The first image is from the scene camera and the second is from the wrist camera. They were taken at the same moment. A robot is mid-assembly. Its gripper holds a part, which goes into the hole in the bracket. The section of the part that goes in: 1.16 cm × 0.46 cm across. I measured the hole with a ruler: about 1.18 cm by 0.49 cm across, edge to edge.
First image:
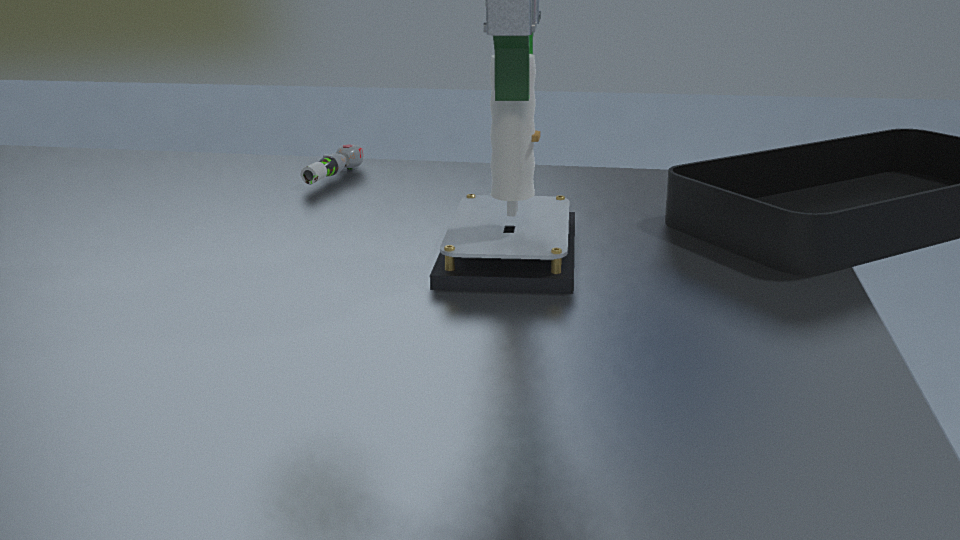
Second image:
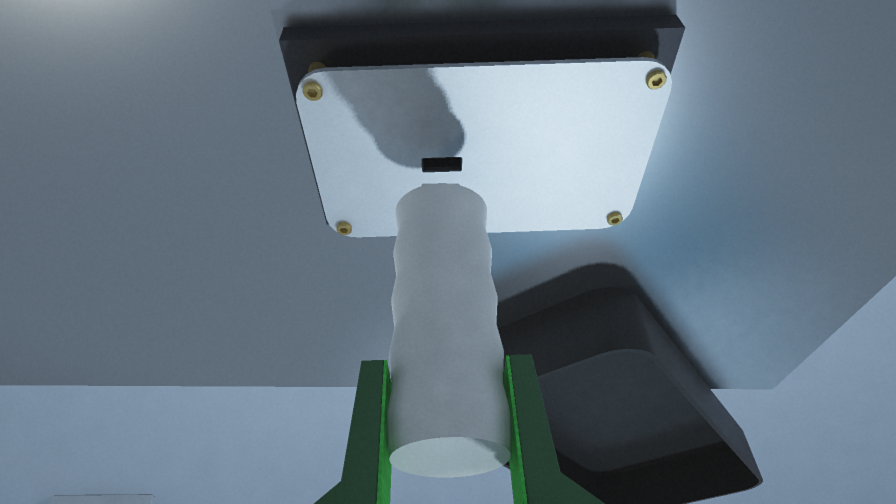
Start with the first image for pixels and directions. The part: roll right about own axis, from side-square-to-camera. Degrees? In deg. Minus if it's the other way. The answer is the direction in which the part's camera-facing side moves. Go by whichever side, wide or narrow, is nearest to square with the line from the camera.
-7
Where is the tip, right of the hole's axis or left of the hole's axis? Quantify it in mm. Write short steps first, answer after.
Tip at (512, 213), hole at (509, 229)
Gap along the axis ≈ 9.4 mm
Pushed straight in, it lands at (512, 229)
Its miss has a component of 3.3 px right
Scale that way ≈ 1.84 px/mm
Offset = 3.3 / 1.84 = 1.8 mm
Answer: Right, 1.8 mm
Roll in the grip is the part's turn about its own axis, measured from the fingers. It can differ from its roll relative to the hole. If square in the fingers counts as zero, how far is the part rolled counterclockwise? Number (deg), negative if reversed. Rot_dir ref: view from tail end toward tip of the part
-3
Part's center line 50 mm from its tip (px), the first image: (512, 121)
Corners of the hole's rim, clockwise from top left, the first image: (505, 225), (514, 226), (513, 232), (504, 232)
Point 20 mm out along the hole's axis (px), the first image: (509, 193)
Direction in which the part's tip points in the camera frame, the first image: [0.01, 0.93, 0.36]
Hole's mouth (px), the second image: (441, 164)
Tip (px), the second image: (440, 189)
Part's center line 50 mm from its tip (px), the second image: (445, 324)
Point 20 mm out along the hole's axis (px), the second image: (443, 208)
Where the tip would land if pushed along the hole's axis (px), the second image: (439, 169)
